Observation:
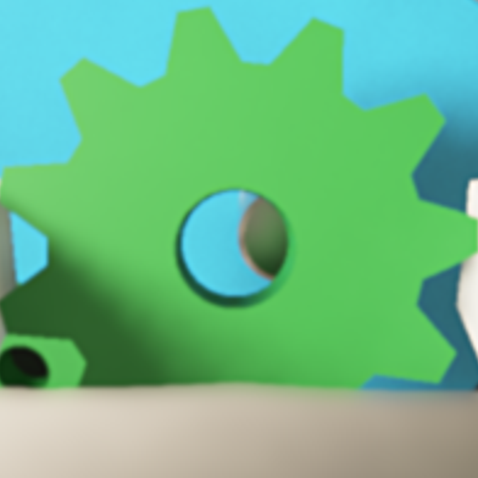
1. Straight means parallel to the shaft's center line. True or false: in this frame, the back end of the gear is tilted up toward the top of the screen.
True
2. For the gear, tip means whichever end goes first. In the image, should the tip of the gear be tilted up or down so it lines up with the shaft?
up
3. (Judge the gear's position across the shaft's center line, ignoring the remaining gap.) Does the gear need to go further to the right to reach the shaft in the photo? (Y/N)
Y
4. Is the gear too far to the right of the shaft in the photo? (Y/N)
N
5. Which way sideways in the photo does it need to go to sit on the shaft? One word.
right
